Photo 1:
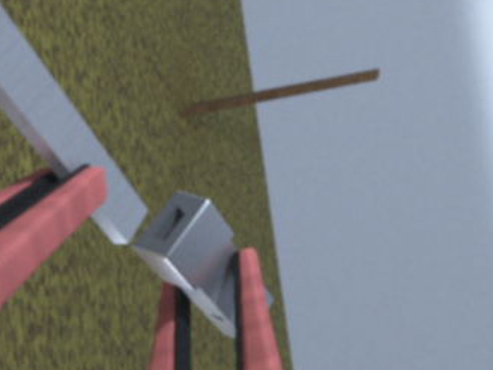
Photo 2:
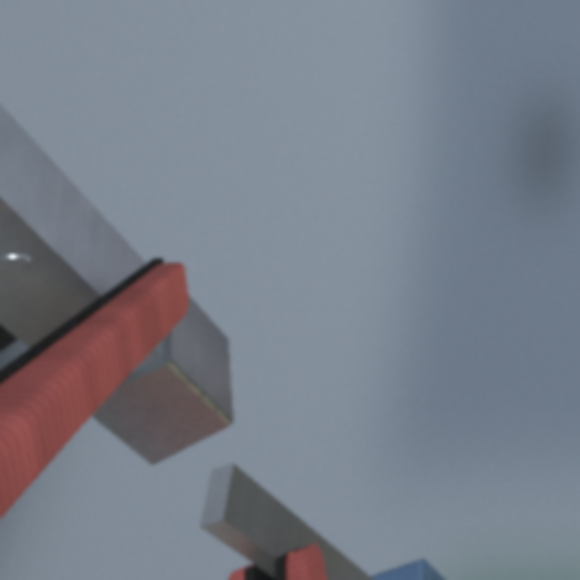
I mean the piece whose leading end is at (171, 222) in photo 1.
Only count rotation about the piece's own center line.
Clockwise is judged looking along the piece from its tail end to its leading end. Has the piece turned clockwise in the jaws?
no
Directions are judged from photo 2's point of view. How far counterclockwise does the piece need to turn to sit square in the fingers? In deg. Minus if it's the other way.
-31
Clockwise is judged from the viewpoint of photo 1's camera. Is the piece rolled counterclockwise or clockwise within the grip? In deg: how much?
clockwise, 31°
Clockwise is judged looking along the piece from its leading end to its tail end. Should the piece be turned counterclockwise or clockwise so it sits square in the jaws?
counterclockwise
